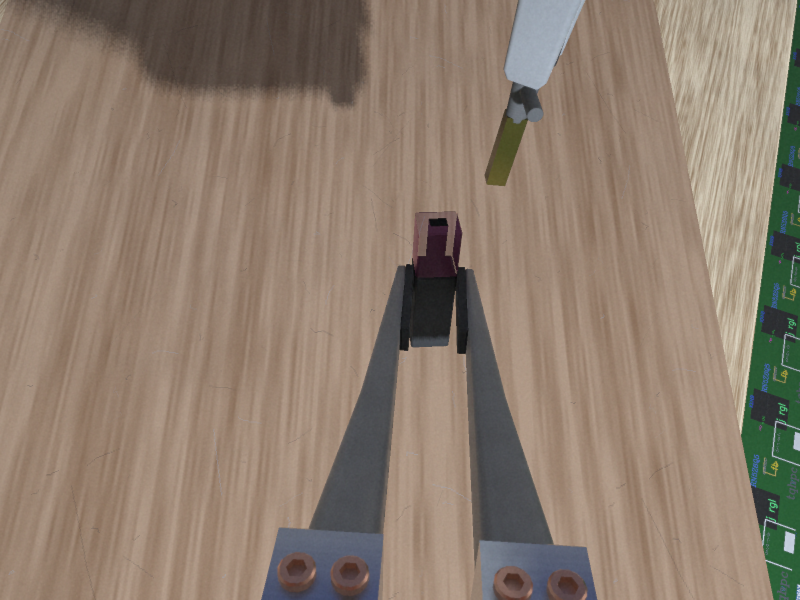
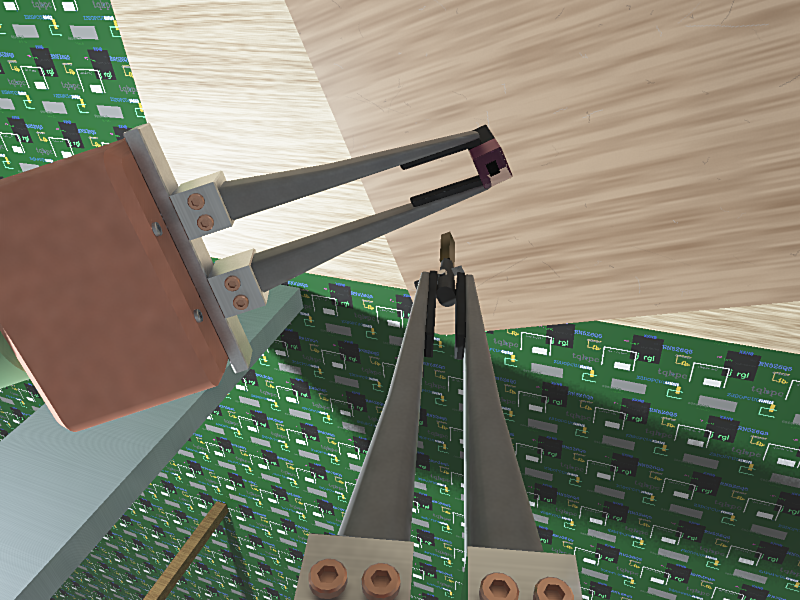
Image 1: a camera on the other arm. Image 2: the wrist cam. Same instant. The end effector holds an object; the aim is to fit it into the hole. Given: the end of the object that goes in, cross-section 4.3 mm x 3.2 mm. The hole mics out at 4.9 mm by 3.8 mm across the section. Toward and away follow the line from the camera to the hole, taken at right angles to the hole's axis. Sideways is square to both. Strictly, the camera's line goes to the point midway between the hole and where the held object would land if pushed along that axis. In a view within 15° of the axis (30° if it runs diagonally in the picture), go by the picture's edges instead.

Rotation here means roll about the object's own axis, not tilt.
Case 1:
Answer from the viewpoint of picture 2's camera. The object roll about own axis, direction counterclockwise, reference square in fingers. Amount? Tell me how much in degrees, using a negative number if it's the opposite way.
+26
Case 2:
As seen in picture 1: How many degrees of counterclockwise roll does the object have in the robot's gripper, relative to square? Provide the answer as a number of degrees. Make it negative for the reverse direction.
+26
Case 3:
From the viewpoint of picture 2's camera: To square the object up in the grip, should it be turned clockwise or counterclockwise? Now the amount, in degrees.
Clockwise, 26 deg
